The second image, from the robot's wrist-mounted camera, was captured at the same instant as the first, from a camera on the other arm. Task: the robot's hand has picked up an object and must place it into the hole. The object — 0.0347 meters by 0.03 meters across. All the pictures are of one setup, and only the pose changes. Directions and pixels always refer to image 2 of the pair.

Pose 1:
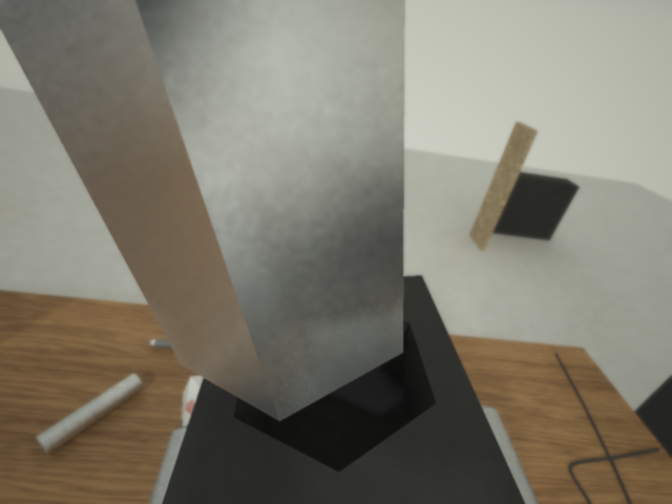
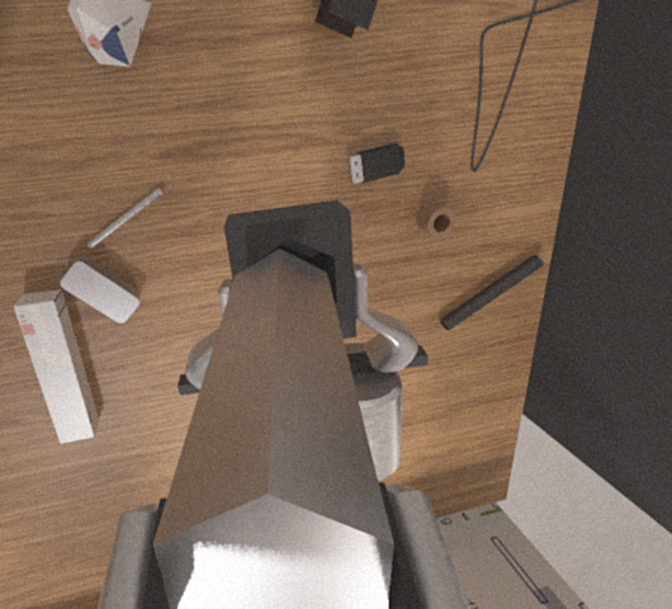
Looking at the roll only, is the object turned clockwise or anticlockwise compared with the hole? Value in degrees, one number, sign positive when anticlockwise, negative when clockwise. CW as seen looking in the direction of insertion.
-4
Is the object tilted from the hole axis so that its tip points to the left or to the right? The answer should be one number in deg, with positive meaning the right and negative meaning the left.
4
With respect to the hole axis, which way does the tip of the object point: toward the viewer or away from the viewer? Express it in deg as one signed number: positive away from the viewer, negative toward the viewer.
-2
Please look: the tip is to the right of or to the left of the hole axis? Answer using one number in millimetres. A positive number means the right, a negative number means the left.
-5.1
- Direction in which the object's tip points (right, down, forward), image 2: [0.04, -0.42, 0.91]
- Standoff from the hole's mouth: 11.5 mm

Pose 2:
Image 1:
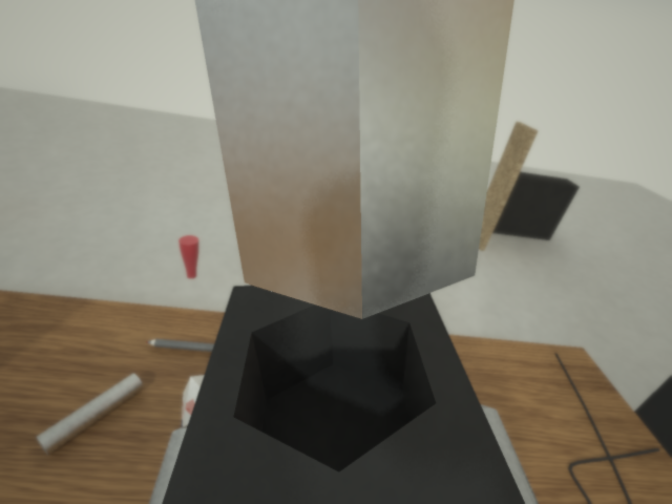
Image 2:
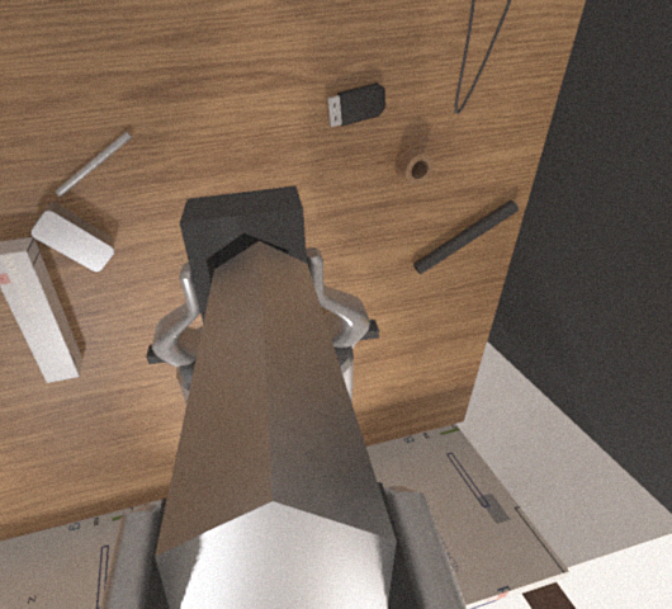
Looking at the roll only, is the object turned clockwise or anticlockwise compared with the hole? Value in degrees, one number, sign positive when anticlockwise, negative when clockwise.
-3
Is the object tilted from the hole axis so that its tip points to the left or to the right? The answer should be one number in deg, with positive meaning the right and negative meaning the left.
1
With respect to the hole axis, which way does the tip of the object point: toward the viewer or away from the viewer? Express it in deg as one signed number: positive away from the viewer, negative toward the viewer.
7
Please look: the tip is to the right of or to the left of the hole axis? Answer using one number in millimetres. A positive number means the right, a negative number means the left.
4.1
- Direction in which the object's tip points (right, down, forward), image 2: [-0.03, -0.45, 0.89]
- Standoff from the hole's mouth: 19.4 mm

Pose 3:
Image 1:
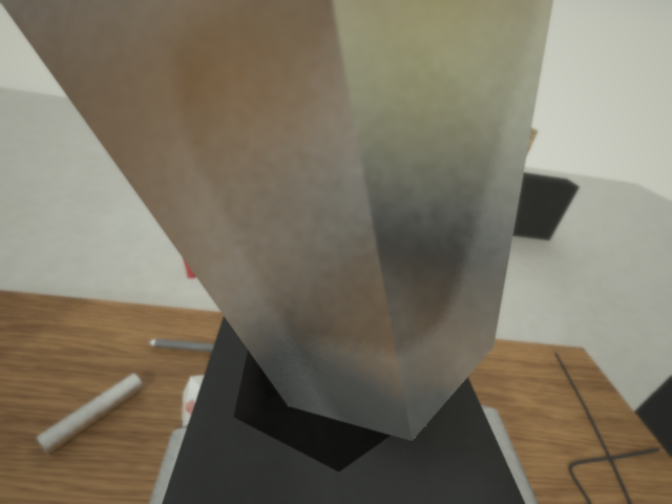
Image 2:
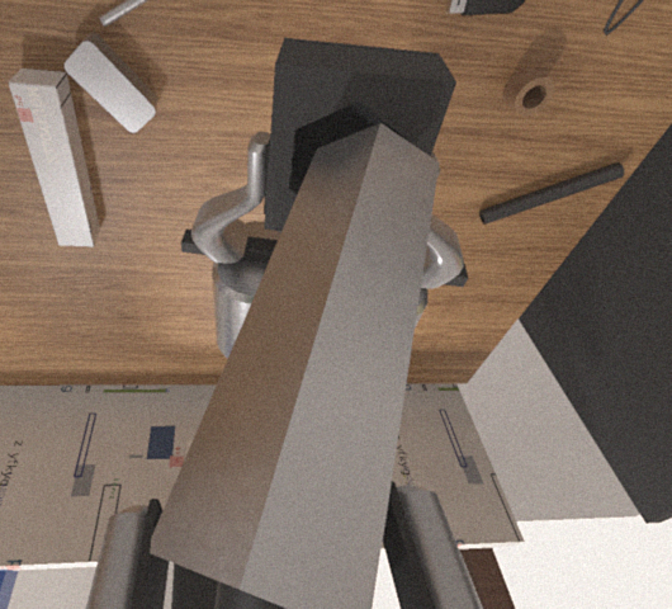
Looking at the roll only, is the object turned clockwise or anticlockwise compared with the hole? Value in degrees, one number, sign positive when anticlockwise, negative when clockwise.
6
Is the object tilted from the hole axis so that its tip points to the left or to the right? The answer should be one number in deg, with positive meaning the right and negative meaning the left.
13
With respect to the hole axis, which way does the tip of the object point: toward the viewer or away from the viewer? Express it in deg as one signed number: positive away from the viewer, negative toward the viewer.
-8
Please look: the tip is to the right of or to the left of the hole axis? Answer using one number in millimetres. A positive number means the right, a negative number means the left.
6.6
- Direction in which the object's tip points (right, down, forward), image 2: [0.31, -0.78, 0.54]
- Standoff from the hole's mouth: 8.0 mm

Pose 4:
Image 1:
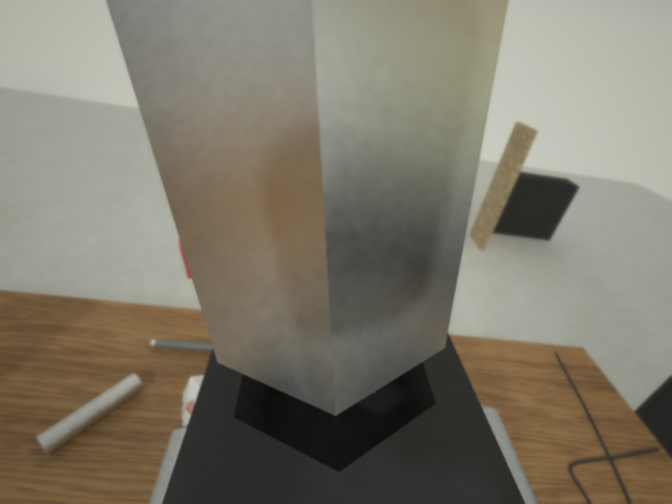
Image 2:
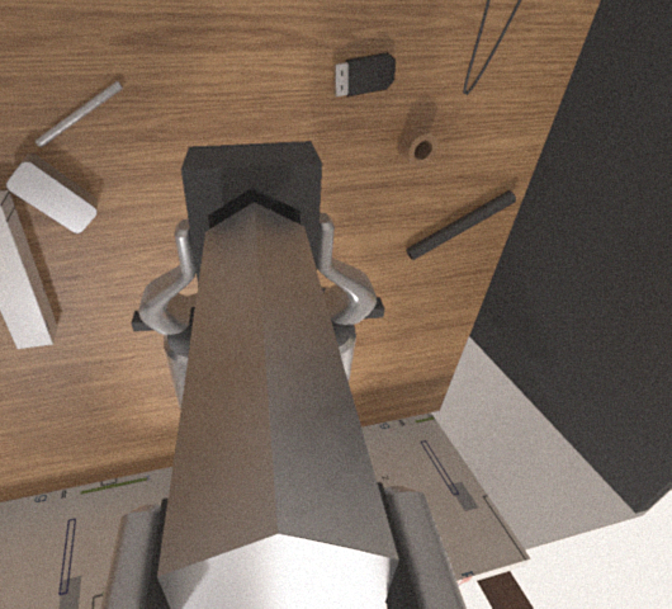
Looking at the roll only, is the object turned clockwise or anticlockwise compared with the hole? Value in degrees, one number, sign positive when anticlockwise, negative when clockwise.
0
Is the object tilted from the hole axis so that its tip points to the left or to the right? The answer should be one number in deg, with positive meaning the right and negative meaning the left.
0
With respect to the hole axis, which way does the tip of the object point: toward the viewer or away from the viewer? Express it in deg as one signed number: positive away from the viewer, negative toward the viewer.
0
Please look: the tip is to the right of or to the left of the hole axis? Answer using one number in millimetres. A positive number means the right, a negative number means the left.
0.0
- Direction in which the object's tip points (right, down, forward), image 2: [-0.05, -0.59, 0.81]
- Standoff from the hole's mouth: 11.7 mm

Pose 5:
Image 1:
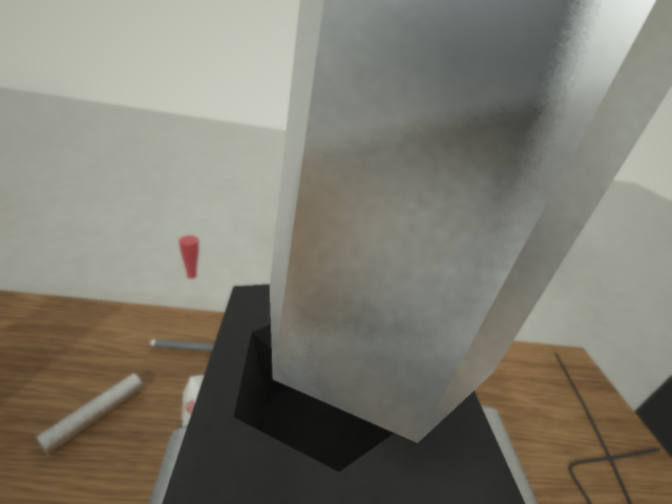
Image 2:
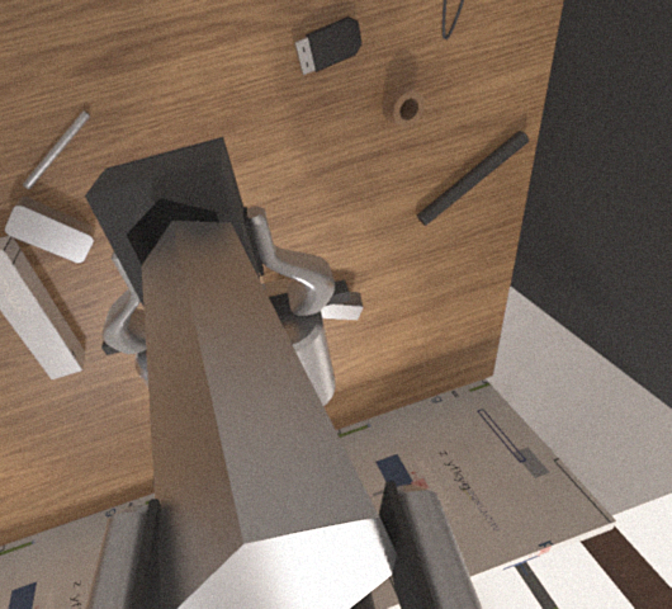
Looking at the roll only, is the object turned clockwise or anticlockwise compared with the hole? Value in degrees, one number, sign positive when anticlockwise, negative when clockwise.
7
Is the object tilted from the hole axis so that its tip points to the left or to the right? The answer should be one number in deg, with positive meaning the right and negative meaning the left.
-11
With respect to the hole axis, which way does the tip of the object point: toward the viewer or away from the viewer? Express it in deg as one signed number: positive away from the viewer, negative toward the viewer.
6
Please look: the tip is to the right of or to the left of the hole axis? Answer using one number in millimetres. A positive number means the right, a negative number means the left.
7.0
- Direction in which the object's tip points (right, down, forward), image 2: [-0.26, -0.54, 0.80]
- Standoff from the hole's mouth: 10.9 mm

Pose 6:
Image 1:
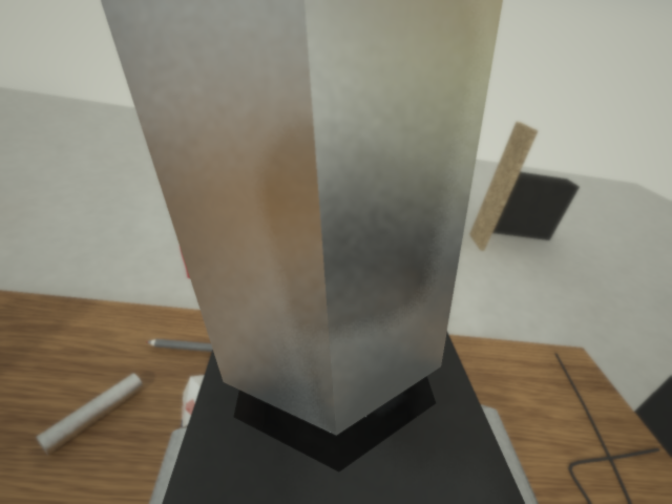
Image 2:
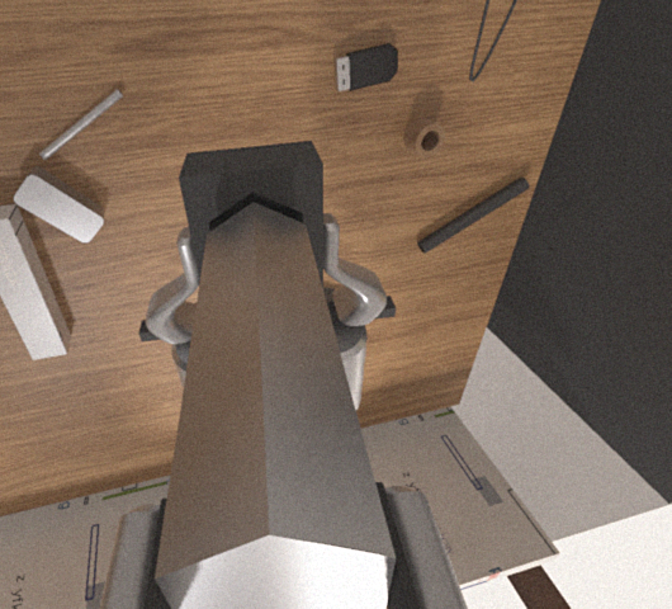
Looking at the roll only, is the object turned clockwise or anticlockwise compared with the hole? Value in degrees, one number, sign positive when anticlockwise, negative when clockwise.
0
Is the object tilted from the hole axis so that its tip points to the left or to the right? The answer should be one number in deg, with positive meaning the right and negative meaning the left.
0
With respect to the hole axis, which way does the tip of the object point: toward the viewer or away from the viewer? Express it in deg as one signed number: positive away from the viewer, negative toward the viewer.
0
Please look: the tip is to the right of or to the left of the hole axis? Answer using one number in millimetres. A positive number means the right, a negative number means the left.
-0.1
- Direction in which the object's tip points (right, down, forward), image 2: [-0.04, -0.59, 0.81]
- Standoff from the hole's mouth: 7.9 mm
